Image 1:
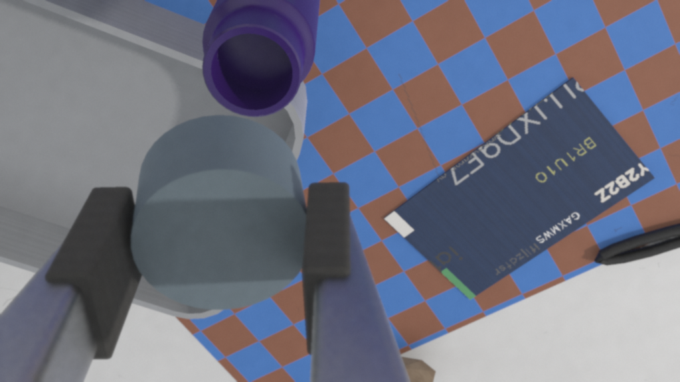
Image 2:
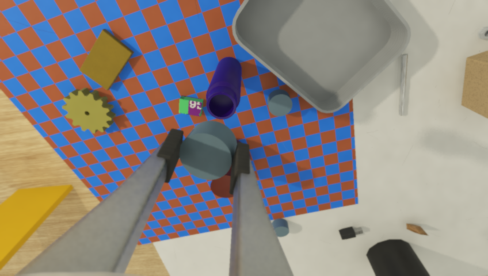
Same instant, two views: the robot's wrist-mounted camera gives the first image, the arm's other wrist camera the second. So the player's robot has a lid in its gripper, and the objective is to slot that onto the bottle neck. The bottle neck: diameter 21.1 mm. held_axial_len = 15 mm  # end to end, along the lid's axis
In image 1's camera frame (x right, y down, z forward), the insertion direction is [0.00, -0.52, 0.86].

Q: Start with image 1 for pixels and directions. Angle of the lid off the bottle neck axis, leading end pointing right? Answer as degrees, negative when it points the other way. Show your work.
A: Leading end at [221, 184]
10 mm back along its center line: [222, 221]
If it were straight, that would be at [211, 218]
The difference has a component of 10.9 px right
At about 6.84 px/mm, that's 10.9 / 6.84 = 1.6 mm
Its back end leans asin(1.6 / 10) = 9° that way, so its leading end points left
Answer: -9
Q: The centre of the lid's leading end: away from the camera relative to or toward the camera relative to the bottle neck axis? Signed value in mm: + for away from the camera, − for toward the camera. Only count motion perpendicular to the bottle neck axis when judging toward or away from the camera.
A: -0.2
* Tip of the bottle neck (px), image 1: [251, 72]
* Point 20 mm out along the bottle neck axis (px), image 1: [240, 113]
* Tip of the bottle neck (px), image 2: [221, 106]
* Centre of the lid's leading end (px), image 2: [213, 142]
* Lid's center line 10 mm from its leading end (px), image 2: [208, 152]
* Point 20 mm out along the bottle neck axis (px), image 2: [218, 119]
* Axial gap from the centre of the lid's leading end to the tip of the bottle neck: 46.7 mm
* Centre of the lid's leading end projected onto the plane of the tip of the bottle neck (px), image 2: [221, 106]
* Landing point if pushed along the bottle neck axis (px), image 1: [251, 71]
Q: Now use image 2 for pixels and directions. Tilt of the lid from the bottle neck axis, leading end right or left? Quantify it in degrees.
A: 8° right
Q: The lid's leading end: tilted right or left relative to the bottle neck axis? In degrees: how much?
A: 8° right
